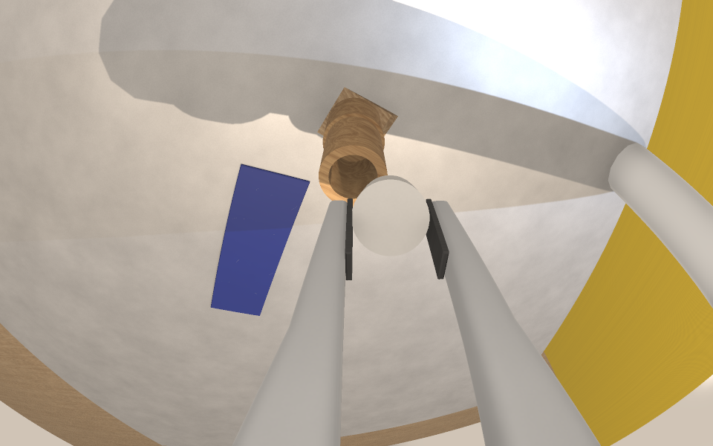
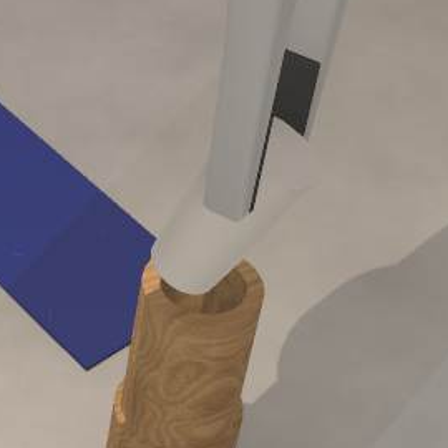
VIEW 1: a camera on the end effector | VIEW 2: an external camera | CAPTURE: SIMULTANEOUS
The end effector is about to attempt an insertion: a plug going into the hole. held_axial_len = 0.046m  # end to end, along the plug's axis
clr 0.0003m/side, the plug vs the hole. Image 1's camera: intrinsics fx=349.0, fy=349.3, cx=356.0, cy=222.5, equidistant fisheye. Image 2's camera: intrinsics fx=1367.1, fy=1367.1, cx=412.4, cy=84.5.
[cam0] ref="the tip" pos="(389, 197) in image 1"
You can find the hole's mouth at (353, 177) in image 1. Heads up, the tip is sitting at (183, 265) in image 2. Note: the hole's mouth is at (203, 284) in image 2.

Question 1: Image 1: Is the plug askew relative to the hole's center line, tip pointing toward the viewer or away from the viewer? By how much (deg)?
21° away

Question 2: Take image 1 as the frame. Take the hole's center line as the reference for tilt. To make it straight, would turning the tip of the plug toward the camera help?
Yes

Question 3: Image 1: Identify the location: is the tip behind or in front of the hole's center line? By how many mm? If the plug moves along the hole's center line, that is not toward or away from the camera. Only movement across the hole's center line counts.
1.9 mm behind

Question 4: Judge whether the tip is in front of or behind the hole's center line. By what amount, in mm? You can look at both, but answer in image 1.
1.9 mm behind

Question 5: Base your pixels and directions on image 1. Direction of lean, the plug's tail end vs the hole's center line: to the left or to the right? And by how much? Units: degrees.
3° left

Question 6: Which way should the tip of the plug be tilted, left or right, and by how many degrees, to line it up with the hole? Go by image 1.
Left, 3 degrees

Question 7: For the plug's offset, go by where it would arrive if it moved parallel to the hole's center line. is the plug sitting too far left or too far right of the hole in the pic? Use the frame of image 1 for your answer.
too far right

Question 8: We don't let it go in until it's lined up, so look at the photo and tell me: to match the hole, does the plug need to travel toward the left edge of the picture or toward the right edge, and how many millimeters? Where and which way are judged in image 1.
Toward the left edge, 16.3 mm
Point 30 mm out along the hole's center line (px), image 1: (352, 209)
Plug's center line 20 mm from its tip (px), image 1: (389, 204)
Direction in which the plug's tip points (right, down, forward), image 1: [0.08, -0.22, 0.97]
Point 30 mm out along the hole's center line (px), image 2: (221, 199)
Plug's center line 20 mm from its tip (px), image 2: (222, 216)
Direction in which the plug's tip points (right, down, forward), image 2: [-0.57, 0.67, 0.47]
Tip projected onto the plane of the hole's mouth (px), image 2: (173, 317)
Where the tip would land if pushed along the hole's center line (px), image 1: (386, 178)

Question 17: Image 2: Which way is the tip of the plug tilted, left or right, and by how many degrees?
Left, 22 degrees

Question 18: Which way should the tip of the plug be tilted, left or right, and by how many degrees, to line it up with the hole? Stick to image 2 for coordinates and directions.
Right, 22 degrees
